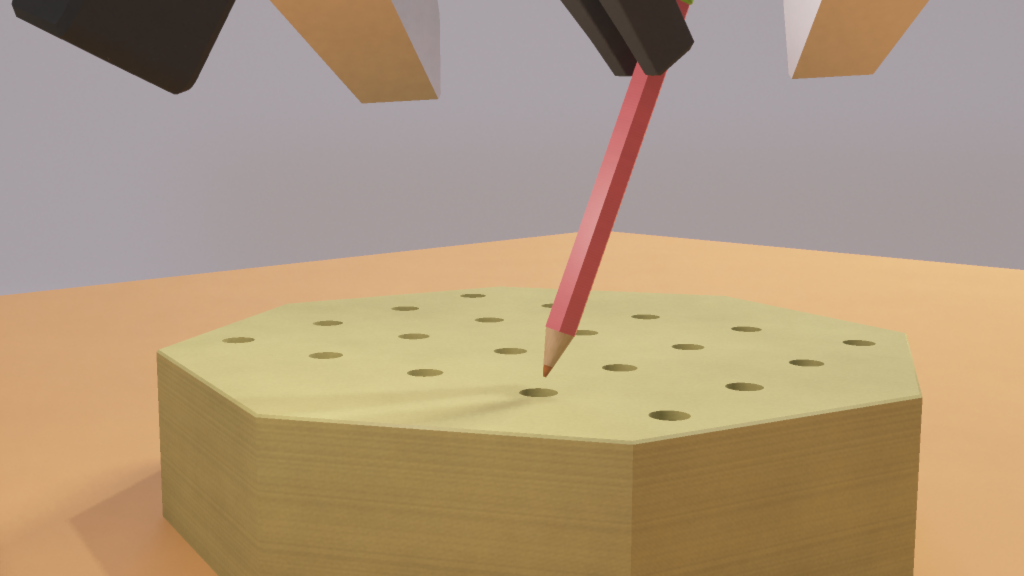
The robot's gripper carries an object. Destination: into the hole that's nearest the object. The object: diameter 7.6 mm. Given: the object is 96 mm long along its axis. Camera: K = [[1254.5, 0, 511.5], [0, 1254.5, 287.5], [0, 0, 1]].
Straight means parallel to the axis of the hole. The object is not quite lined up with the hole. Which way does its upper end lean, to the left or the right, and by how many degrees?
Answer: To the right, 19°

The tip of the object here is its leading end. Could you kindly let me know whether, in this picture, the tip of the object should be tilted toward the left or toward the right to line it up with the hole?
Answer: The tip should be tilted toward the right.

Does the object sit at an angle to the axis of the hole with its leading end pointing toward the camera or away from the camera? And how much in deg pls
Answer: 9 deg toward

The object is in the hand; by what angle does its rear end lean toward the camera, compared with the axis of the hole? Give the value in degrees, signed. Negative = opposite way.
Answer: -9

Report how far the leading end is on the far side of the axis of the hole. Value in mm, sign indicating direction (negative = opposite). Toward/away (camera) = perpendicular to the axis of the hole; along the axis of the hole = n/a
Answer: -2.3

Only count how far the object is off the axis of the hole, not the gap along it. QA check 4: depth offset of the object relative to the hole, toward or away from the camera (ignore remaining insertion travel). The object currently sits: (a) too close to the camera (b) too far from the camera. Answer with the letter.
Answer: a
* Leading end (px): (544, 377)
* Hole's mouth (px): (538, 392)
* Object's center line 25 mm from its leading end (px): (582, 268)
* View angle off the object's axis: 87 deg
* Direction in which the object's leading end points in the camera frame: [-0.33, 0.94, -0.01]
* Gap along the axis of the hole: 4.0 mm
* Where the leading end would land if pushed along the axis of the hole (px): (544, 395)
